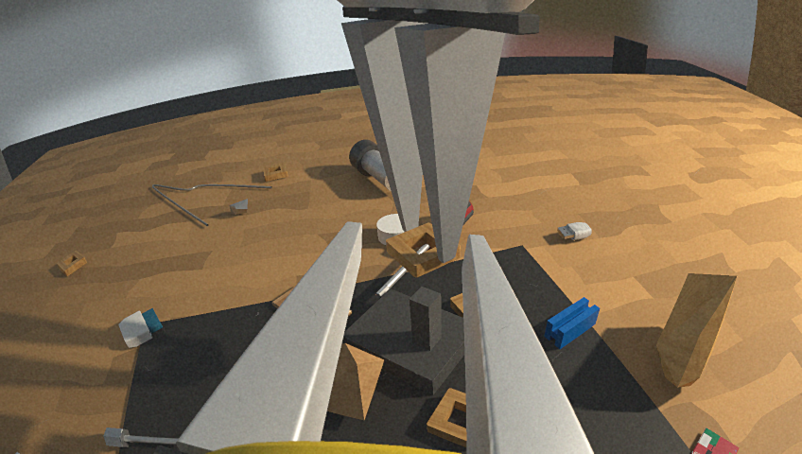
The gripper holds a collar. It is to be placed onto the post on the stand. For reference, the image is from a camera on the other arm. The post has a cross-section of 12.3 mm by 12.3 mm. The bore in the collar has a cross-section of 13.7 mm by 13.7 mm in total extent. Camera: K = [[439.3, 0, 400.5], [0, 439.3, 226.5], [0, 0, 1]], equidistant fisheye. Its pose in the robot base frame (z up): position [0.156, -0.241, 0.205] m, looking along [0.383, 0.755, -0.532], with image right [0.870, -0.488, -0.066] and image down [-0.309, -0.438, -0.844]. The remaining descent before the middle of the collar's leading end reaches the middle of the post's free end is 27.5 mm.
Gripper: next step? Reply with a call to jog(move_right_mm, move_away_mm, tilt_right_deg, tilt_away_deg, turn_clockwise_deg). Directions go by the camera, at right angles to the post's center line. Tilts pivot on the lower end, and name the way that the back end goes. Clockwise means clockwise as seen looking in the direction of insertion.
jog(0.1, -0.3, 0, 0, -23)

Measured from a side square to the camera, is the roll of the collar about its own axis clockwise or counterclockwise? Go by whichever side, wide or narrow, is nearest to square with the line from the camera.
counterclockwise

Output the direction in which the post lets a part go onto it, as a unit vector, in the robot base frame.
[0.00, 0.00, -1.00]

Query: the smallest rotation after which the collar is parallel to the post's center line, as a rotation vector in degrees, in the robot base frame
[0, 0, 0]

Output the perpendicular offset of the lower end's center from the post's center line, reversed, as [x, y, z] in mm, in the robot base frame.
[-0.1, -0.3, 0.0]
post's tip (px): (425, 296)
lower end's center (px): (423, 254)
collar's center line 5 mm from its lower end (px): (422, 246)
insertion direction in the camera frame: [0.07, 0.84, 0.53]
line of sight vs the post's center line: 48.6°
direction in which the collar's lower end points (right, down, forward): [0.07, 0.84, 0.53]
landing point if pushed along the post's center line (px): (424, 296)
